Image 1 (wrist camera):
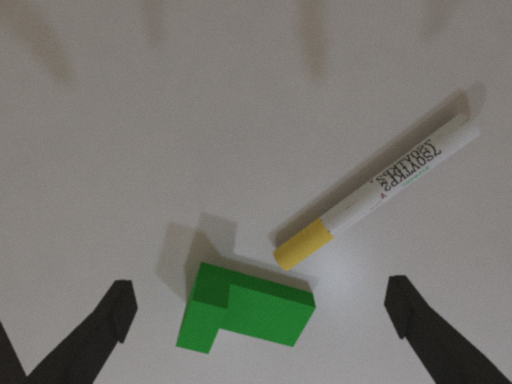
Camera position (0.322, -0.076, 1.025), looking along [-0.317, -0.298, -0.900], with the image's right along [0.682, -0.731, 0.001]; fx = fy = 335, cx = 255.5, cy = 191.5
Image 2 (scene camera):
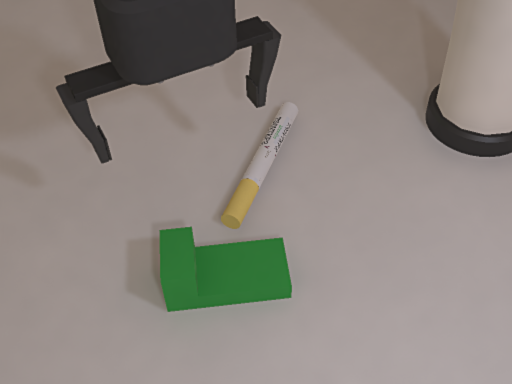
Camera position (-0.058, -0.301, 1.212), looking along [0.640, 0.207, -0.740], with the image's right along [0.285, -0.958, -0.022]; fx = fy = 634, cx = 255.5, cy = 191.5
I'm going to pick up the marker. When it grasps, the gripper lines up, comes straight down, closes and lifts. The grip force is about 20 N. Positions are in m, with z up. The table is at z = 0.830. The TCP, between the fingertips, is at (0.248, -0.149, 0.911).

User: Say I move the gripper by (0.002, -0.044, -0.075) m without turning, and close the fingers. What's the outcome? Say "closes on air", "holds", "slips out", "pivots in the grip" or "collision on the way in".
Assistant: holds
